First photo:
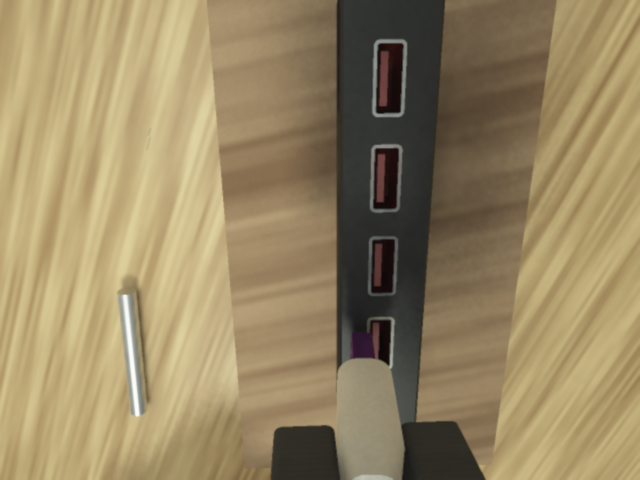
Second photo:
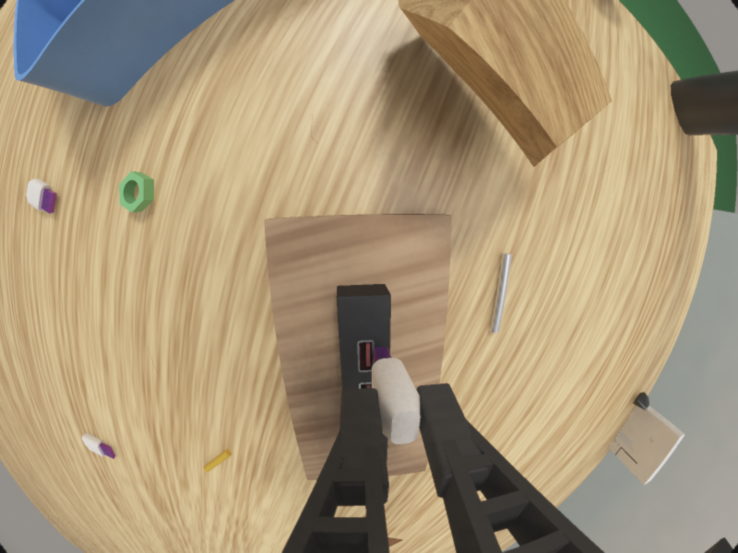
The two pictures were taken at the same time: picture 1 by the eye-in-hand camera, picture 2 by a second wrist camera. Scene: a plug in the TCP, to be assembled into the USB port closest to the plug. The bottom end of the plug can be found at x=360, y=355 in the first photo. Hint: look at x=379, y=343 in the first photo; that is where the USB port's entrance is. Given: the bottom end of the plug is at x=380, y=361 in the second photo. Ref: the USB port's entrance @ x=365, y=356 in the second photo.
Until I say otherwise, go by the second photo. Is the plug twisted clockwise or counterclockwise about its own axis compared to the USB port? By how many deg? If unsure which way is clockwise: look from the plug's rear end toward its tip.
Clockwise, 1°
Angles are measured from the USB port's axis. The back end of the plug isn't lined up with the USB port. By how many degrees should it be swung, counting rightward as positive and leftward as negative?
-3°
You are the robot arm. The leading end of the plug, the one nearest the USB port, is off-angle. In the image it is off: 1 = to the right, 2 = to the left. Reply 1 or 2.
2
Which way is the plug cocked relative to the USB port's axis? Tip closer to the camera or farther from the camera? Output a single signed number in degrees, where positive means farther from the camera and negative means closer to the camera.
2
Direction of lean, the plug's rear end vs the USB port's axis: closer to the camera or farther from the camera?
Closer
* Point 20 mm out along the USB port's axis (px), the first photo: x=394, y=402
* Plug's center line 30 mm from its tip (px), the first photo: x=369, y=472
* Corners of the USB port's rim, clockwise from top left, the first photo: x=369, y=319, x=391, y=319, x=389, y=367, x=368, y=367
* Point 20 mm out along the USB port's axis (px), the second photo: x=371, y=388
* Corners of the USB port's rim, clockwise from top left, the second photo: x=358, y=342, x=372, y=341, x=372, y=369, x=359, y=370
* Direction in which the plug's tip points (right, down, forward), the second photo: [-0.14, -0.21, 0.97]
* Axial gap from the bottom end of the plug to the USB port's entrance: 4.4 mm
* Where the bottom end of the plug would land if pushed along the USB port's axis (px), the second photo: x=378, y=355
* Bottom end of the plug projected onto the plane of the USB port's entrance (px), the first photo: x=358, y=344
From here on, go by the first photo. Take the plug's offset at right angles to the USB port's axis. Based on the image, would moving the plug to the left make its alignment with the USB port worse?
Yes
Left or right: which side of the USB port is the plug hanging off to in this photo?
left
